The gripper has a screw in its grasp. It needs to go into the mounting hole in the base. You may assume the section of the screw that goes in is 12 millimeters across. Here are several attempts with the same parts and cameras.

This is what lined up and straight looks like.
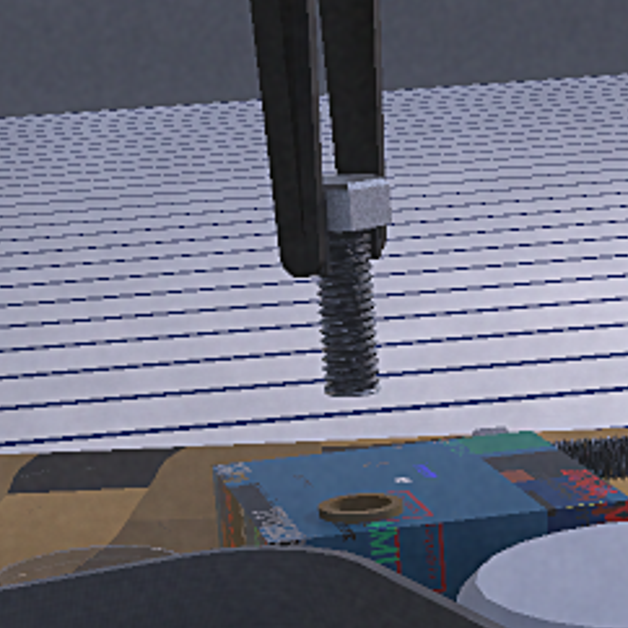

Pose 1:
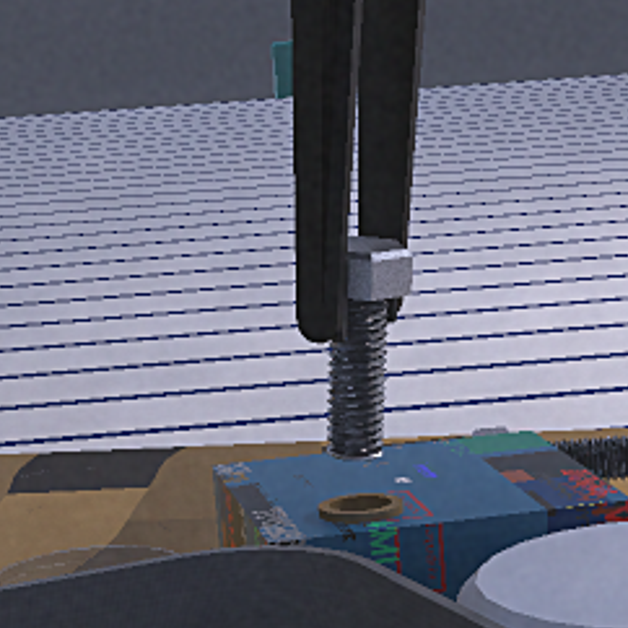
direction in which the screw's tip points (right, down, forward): [-0.04, 0.93, 0.35]

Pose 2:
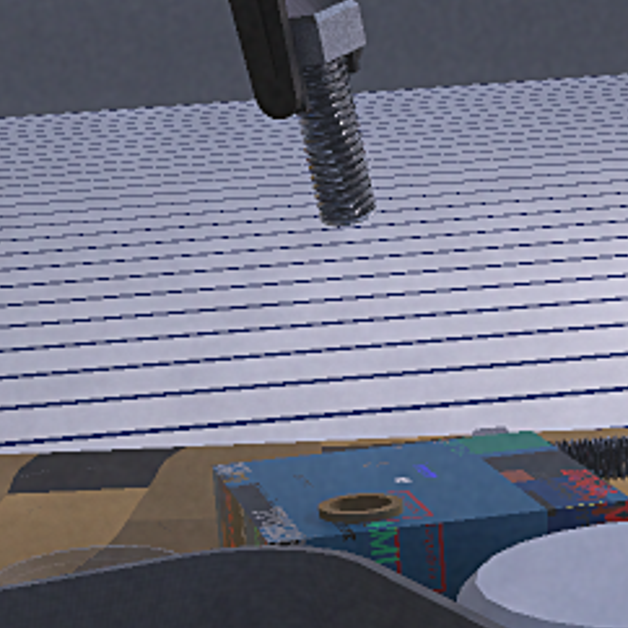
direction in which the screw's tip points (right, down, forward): [0.18, 0.84, 0.51]

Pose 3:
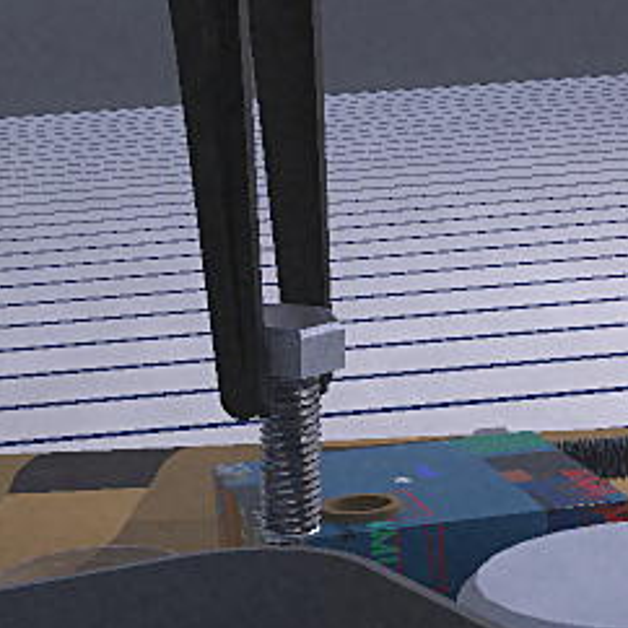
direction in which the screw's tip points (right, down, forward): [-0.03, 0.91, 0.41]

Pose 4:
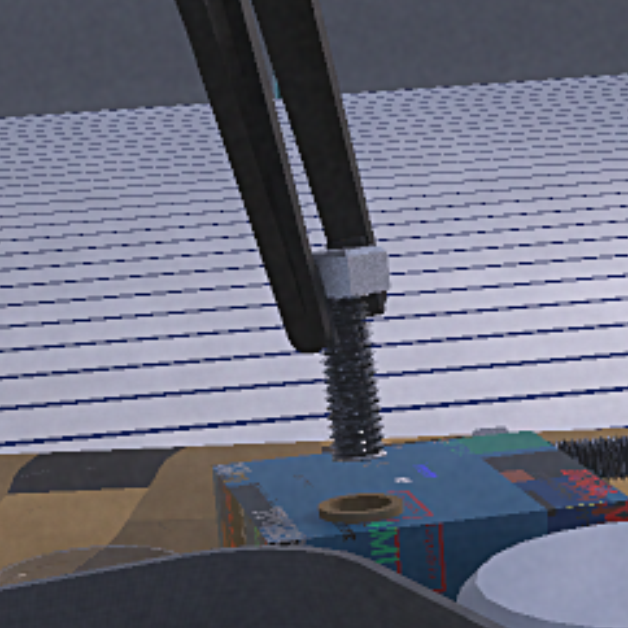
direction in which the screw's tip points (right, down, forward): [0.10, 0.97, 0.20]

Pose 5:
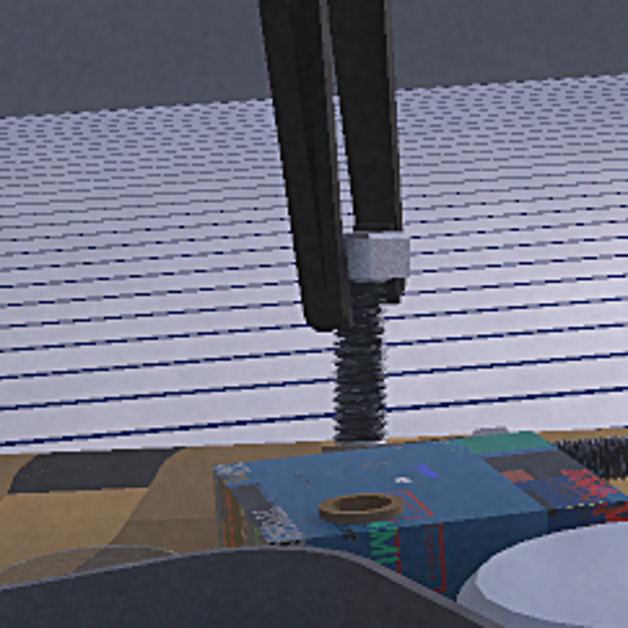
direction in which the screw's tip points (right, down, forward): [0.00, 0.98, 0.19]

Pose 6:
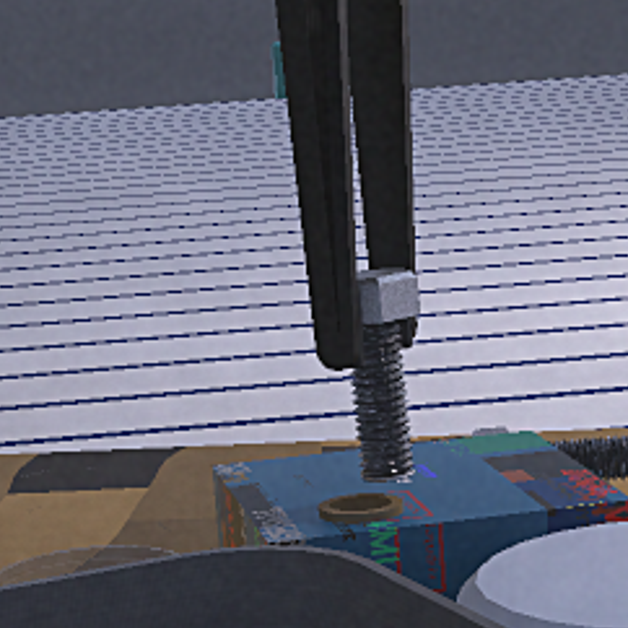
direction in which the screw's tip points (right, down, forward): [0.09, 0.96, 0.26]

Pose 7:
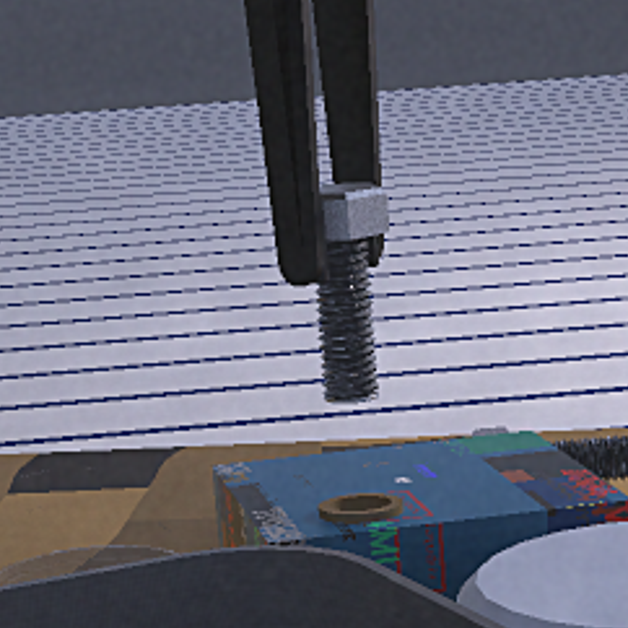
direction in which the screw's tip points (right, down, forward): [0.06, 0.95, 0.31]
